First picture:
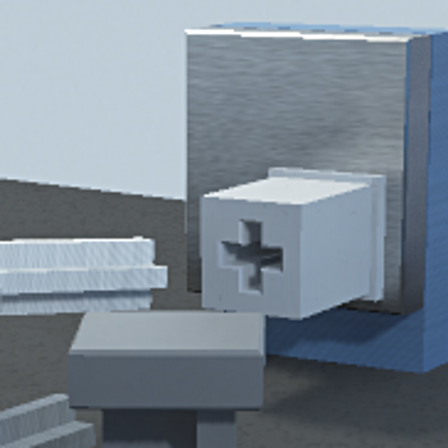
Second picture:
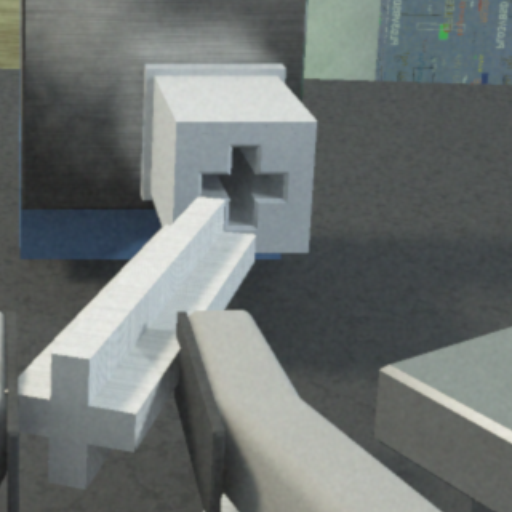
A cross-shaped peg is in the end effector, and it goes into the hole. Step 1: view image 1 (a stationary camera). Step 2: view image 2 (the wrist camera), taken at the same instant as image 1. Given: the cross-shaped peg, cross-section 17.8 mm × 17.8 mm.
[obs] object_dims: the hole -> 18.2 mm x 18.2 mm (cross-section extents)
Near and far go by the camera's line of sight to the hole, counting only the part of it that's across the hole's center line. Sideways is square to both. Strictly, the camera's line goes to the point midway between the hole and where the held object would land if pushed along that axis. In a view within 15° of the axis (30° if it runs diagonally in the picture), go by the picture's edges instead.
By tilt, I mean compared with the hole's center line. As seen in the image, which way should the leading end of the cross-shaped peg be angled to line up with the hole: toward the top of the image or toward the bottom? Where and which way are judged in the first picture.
top
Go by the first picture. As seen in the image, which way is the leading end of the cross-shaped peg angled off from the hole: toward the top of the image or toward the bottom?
bottom
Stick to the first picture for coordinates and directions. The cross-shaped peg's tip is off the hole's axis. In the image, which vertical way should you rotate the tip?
Up
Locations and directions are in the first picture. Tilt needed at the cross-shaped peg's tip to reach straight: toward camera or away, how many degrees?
Away, 18°
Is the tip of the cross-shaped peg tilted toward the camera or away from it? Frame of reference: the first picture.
toward
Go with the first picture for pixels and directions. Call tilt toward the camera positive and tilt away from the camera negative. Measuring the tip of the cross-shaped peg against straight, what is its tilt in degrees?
+18°
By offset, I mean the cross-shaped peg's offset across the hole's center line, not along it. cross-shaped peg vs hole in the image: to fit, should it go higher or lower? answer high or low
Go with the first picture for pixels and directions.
low
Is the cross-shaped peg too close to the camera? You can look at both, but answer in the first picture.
No.
